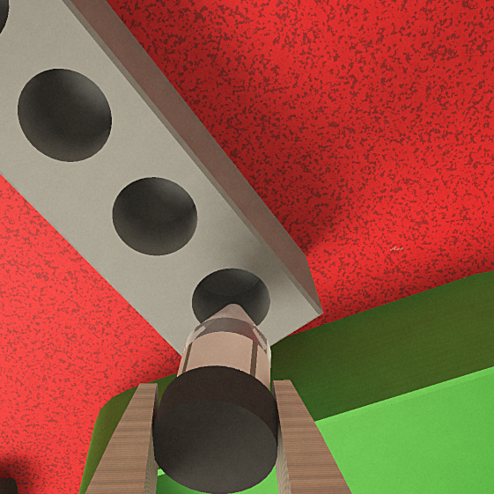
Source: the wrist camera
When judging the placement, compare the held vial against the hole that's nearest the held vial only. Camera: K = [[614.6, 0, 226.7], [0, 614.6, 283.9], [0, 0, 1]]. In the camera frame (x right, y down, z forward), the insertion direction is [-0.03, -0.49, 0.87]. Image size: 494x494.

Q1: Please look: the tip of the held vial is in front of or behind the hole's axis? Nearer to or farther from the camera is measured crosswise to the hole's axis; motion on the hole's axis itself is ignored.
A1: in front
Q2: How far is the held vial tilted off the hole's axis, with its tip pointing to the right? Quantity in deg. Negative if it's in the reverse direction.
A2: 7
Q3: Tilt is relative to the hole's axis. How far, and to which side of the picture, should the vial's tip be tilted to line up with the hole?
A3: 7° to the left
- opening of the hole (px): (231, 302)
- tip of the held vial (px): (233, 312)
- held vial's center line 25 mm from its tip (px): (225, 365)
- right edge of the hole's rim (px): (270, 300)
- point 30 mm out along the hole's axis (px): (235, 364)
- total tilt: 7°
